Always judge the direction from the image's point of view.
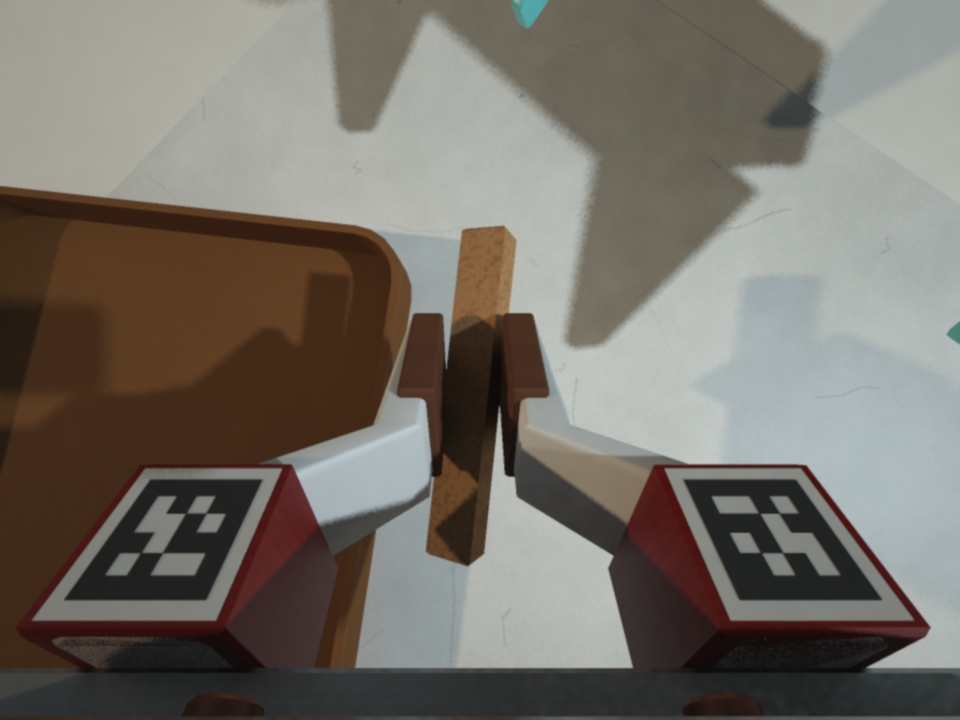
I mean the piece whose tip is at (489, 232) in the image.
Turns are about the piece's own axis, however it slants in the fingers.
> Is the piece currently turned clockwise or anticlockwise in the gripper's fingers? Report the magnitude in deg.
25.0° anticlockwise
